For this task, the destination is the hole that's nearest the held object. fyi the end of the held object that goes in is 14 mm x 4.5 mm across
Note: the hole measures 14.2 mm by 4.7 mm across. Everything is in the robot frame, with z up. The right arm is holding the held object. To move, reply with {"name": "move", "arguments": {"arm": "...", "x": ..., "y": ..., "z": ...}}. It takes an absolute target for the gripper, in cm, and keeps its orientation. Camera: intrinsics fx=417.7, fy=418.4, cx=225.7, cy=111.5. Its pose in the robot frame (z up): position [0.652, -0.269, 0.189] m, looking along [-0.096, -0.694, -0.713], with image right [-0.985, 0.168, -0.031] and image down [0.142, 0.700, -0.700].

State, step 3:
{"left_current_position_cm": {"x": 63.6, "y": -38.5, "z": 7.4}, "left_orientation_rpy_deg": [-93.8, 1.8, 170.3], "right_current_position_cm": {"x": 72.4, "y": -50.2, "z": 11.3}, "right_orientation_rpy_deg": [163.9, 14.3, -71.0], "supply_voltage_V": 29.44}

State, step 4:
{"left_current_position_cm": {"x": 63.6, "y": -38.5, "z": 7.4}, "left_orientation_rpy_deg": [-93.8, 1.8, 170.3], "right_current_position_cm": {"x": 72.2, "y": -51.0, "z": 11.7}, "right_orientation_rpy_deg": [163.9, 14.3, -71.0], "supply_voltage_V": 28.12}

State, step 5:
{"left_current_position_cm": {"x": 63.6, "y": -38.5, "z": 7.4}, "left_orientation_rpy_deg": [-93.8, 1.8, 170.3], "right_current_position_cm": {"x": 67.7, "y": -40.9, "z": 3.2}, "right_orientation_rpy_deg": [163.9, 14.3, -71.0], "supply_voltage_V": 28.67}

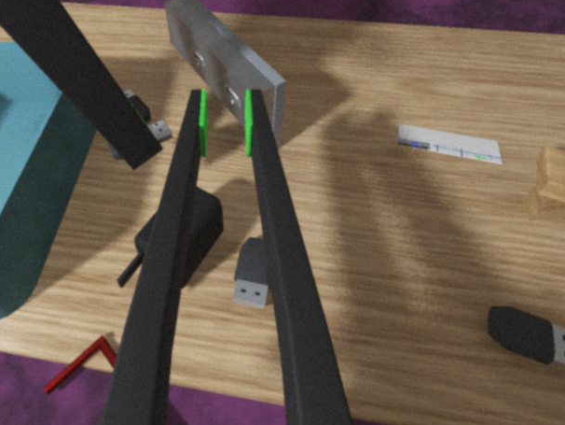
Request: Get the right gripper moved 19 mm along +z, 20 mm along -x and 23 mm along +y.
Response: {"name": "move", "arguments": {"arm": "right", "x": 65.7, "y": -38.6, "z": 5.1}}
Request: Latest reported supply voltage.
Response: 28.67 V
